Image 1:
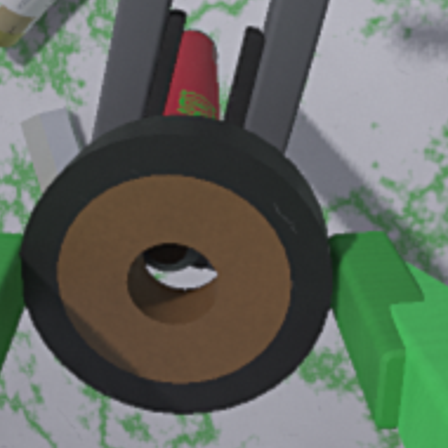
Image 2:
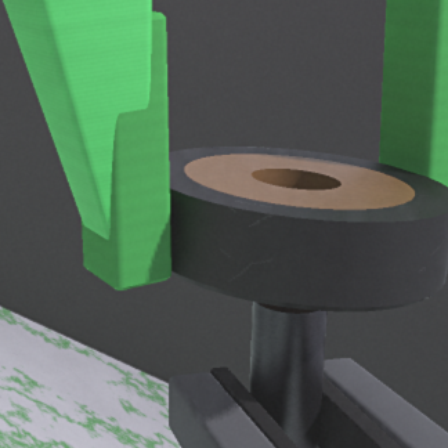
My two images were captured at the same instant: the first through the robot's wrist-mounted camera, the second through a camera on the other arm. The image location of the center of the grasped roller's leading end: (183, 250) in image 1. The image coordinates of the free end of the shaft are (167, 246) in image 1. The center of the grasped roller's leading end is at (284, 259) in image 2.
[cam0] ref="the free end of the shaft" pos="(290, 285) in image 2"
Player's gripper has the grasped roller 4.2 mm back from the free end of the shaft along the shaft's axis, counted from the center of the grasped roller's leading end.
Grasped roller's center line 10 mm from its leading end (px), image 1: (172, 284)
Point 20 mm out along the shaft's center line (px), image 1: (158, 318)
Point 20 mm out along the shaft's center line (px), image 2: (299, 127)
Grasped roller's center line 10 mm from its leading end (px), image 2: (295, 178)
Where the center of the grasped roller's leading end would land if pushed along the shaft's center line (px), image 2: (283, 291)
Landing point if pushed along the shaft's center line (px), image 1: (184, 238)
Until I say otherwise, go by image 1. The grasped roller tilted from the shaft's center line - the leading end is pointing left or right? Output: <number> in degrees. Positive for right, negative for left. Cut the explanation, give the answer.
5
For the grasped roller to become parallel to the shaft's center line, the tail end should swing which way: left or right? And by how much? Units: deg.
5° right
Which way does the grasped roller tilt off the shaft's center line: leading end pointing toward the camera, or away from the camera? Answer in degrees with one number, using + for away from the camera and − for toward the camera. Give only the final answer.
0
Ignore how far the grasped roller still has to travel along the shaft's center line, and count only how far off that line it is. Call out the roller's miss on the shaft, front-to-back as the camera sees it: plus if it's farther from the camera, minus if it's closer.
-1.4 mm
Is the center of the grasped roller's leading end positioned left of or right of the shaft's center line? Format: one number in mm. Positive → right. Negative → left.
1.9
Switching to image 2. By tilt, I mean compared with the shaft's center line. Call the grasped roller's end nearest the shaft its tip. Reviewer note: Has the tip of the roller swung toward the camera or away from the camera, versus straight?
The tip has swung 3° toward the camera.
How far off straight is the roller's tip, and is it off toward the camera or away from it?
3°, toward the camera
